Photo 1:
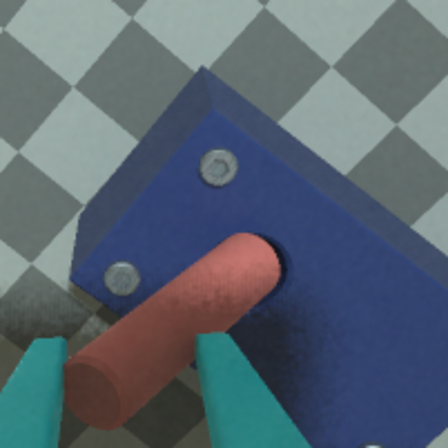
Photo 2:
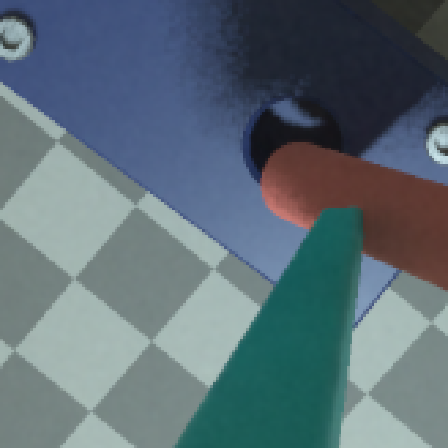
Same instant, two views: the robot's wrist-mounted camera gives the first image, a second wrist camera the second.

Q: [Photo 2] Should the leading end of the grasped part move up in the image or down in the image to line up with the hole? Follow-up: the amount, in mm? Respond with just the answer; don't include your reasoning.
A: up, 3.2 mm
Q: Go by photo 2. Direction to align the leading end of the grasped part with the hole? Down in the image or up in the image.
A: up
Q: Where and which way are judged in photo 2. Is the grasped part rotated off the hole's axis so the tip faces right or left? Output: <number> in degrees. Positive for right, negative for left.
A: -32
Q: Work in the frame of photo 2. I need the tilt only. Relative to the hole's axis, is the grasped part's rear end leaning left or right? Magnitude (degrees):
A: right, 32°
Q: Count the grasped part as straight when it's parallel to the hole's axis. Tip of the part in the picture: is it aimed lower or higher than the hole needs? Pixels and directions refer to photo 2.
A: lower
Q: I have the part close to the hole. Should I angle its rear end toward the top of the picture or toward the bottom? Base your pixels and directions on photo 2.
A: Bottom
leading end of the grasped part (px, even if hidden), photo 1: (250, 262)
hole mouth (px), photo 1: (247, 273)
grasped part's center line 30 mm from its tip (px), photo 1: (133, 360)
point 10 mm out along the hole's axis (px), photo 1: (255, 305)
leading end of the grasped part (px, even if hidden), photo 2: (294, 180)
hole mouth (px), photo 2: (295, 146)
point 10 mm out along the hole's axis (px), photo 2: (288, 165)
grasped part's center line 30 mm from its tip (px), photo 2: (439, 233)
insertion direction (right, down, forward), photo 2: [0.04, -0.16, 0.99]
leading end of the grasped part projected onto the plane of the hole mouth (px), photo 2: (296, 173)
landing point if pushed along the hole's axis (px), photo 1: (248, 252)
